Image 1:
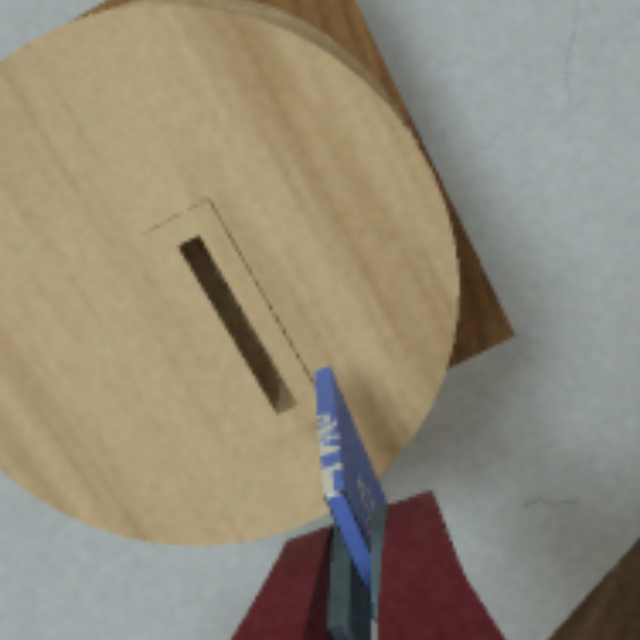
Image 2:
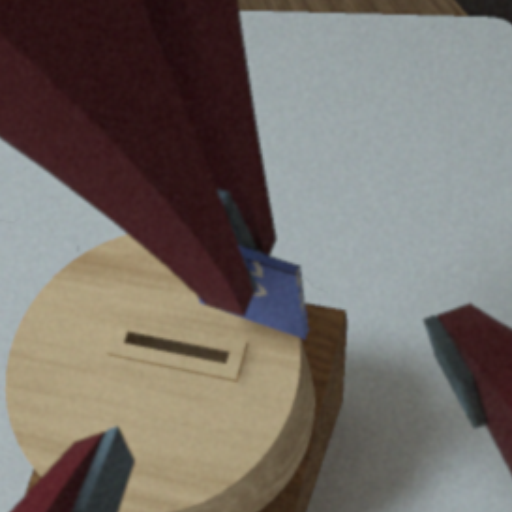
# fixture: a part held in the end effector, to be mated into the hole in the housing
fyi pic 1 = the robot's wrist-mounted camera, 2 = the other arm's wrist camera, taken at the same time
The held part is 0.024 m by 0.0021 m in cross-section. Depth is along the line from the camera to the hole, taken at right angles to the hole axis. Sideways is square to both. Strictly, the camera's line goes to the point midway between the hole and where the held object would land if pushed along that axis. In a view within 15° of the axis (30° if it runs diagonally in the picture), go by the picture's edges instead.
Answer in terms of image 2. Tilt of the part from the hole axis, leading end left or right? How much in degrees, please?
3 degrees left
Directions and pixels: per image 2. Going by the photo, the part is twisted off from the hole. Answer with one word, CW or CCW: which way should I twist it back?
CCW
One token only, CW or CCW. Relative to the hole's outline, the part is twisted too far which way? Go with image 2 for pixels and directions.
CW
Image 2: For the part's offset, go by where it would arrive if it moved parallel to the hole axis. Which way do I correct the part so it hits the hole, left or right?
left
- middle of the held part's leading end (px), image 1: (357, 452)
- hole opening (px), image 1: (239, 328)
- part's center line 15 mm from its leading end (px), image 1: (365, 510)
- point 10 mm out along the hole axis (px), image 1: (234, 352)
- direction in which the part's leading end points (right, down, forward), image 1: [-0.06, -0.48, 0.87]
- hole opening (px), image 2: (176, 347)
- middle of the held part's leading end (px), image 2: (253, 317)
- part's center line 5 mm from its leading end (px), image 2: (251, 308)
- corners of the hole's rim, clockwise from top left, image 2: (127, 330), (230, 351), (226, 364), (123, 343)
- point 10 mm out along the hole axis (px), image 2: (164, 330)
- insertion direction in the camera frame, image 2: [0.15, 0.33, 0.93]
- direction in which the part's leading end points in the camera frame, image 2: [0.09, 0.31, 0.95]
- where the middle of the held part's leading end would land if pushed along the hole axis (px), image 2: (261, 334)
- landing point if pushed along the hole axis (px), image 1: (354, 423)
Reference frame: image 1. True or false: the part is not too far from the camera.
False
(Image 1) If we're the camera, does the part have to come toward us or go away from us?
toward us
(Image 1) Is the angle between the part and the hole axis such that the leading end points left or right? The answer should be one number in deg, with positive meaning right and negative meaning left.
-2
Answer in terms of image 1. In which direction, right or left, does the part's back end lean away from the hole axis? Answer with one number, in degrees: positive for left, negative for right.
-2
